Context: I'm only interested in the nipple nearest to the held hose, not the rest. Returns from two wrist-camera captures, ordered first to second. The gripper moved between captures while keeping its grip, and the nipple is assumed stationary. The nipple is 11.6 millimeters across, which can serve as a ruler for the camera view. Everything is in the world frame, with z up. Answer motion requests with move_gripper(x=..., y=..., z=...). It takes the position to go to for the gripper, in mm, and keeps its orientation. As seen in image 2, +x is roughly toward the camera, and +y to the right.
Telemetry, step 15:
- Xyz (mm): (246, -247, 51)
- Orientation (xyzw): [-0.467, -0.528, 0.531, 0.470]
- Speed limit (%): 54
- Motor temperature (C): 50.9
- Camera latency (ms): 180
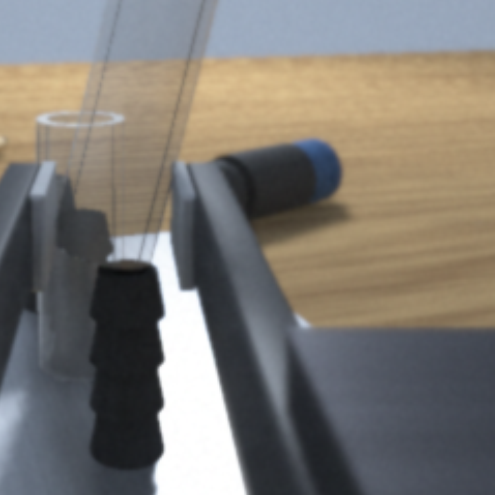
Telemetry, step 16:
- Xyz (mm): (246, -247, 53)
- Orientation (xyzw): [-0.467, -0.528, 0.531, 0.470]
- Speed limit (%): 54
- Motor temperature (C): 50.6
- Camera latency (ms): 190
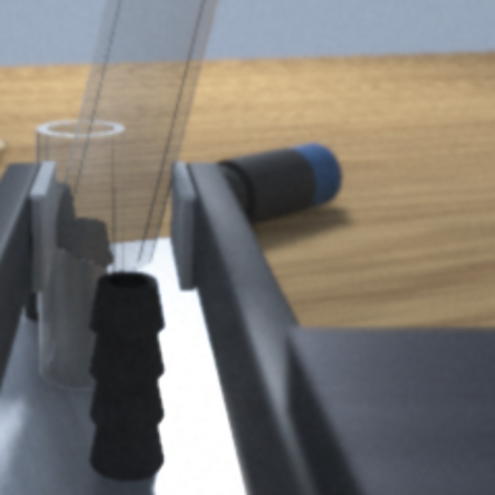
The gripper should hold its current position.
move_gripper(x=246, y=-247, z=53)
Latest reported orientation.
[-0.467, -0.528, 0.531, 0.470]
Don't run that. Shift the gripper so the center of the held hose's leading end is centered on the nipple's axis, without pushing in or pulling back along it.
move_gripper(x=249, y=-243, z=53)
